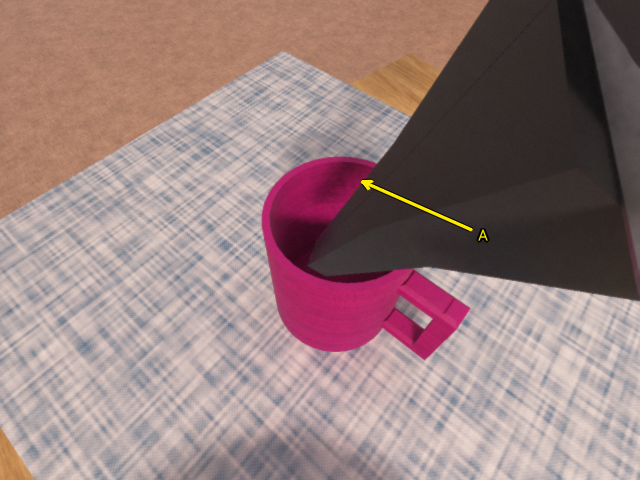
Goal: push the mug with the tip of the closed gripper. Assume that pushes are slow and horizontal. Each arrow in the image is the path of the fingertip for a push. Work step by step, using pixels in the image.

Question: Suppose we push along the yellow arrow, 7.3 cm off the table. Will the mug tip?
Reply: Center of mass: (346, 273)
Path: (471, 229) to (362, 181)
The push is 7.3 cm up, and the edge of the base is 4.2 cm past the center of mass.
Tipping takes table friction over about 0.6, and most tables have less.
Answer: No
